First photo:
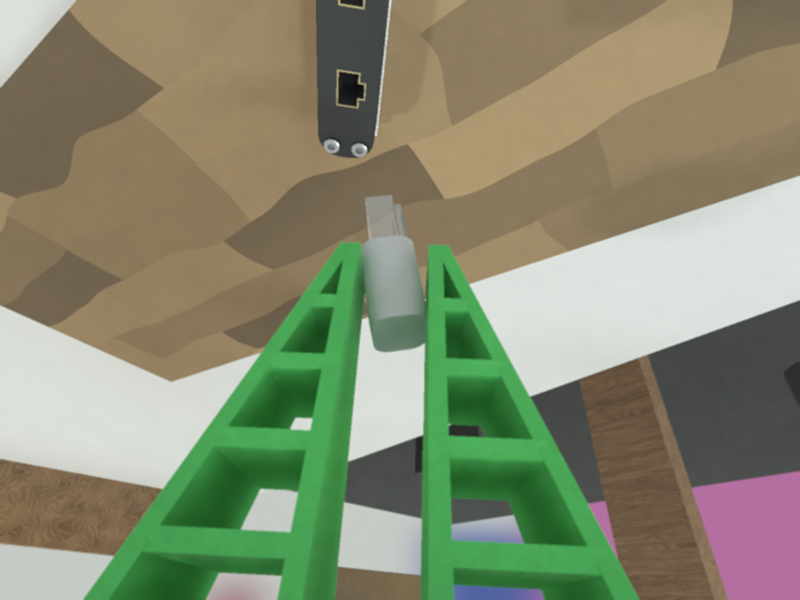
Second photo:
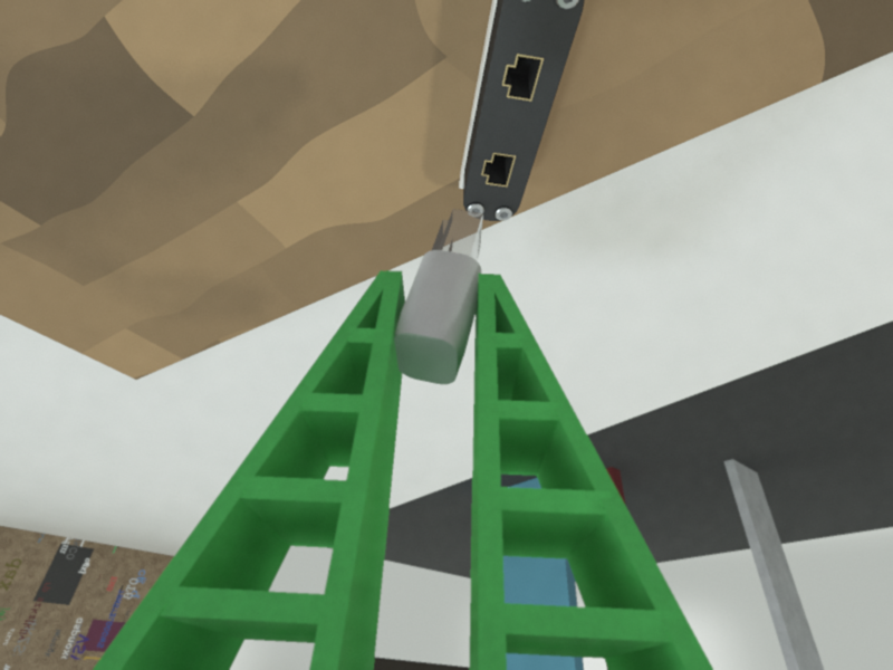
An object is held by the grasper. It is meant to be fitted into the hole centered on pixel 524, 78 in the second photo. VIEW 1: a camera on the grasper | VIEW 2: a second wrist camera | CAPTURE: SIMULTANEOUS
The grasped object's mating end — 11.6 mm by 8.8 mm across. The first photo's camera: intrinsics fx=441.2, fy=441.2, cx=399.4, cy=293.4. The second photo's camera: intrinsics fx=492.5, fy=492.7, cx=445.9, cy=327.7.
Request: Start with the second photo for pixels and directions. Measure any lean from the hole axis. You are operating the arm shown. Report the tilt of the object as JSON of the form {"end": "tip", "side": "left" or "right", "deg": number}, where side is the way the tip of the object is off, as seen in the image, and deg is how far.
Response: {"end": "tip", "side": "right", "deg": 11}
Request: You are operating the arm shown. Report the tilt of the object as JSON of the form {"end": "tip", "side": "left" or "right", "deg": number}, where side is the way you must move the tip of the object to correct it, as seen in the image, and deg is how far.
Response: {"end": "tip", "side": "left", "deg": 11}
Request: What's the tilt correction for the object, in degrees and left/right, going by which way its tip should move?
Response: 11° left
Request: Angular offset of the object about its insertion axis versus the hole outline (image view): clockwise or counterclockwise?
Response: counterclockwise
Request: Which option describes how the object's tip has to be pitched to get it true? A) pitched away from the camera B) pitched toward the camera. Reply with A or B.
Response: B
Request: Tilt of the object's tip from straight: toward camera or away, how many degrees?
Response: Away, 3°
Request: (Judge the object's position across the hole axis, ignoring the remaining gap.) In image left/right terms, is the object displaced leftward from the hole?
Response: Yes
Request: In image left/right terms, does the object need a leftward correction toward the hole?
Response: No
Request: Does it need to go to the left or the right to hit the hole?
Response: right
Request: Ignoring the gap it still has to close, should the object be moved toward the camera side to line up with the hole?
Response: Yes
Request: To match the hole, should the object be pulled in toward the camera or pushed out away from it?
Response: Pulled in
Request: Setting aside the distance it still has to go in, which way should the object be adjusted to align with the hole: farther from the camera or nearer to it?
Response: Nearer
